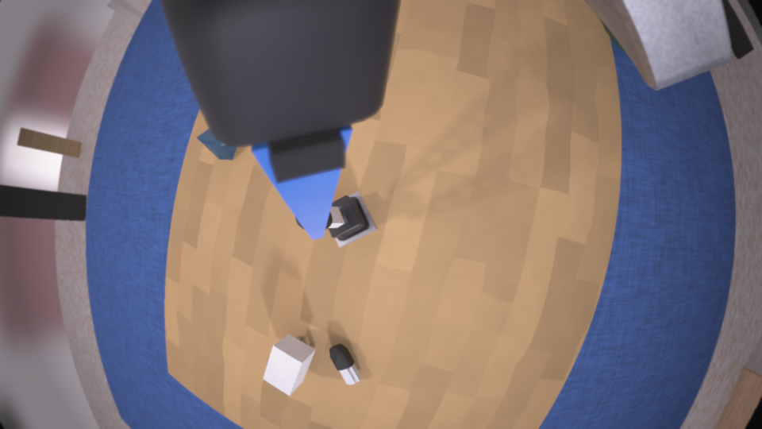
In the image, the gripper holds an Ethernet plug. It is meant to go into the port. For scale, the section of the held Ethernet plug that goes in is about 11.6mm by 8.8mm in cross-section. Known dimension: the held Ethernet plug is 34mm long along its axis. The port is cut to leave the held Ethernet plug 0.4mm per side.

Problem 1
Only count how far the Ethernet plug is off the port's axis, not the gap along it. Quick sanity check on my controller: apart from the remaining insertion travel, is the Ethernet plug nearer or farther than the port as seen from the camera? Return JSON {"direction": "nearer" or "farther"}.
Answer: {"direction": "nearer"}
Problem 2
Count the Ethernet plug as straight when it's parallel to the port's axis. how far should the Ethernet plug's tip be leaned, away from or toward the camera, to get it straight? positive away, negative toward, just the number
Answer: +13°
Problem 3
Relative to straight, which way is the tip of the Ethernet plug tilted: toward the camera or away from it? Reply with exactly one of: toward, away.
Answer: toward
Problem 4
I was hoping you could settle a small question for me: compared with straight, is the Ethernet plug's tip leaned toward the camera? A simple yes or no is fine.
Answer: Yes
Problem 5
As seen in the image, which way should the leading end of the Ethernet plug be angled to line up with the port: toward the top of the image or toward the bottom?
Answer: bottom
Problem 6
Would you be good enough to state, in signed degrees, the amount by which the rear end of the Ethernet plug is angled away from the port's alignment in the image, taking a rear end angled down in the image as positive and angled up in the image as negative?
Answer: +9°
